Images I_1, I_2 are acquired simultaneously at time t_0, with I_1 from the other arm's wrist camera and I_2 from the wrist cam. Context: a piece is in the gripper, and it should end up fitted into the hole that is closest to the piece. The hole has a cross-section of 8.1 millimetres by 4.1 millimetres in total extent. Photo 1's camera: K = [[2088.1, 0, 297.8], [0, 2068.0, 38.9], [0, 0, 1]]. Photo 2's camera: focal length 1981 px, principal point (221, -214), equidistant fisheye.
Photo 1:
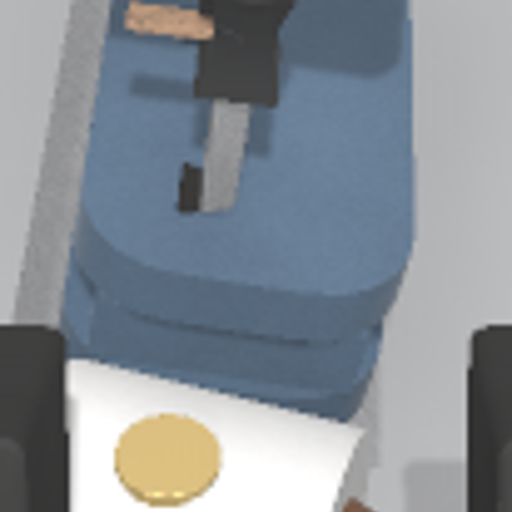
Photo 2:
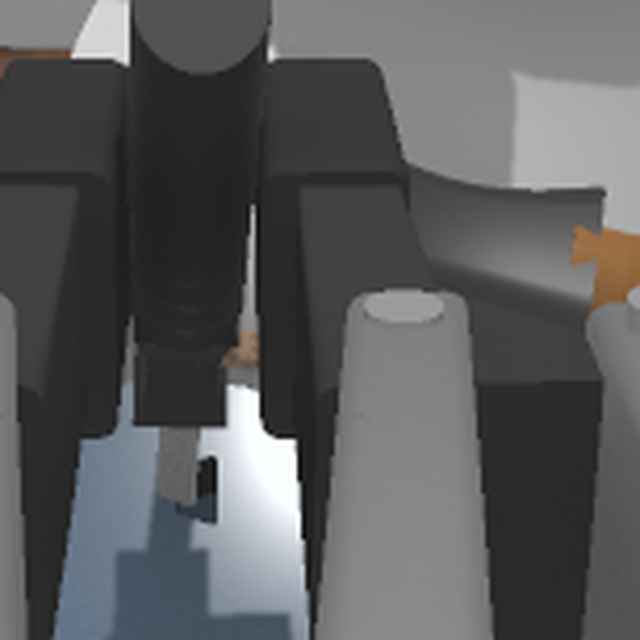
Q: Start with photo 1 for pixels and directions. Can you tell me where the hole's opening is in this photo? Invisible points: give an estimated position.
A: (198, 190)
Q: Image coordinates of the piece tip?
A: (217, 190)
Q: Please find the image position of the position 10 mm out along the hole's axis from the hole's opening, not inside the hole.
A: (212, 123)
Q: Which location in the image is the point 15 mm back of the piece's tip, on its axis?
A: (235, 86)
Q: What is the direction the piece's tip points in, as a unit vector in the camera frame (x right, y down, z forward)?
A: [-0.14, 0.77, 0.62]
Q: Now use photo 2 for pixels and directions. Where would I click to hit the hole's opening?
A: (197, 490)
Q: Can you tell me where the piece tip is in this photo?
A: (176, 474)
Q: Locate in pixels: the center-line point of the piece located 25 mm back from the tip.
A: (183, 331)
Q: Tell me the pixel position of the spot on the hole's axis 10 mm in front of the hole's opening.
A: (196, 436)
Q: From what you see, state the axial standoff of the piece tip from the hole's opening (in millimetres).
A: 1.4 mm
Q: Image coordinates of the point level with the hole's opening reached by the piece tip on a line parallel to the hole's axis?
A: (176, 481)
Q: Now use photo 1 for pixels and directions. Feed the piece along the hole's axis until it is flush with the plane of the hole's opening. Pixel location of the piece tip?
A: (215, 199)
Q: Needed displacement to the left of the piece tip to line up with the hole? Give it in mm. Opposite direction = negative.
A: 2.1
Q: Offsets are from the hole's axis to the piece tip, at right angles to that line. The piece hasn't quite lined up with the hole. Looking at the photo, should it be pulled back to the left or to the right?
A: It should be pulled back to the left.
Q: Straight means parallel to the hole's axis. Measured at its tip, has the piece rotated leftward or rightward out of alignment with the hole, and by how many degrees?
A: Rightward, 3°
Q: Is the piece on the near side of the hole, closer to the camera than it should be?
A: Yes
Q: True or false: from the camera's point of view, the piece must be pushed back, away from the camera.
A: True
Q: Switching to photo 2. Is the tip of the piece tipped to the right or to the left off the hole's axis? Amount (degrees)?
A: left, 2 degrees
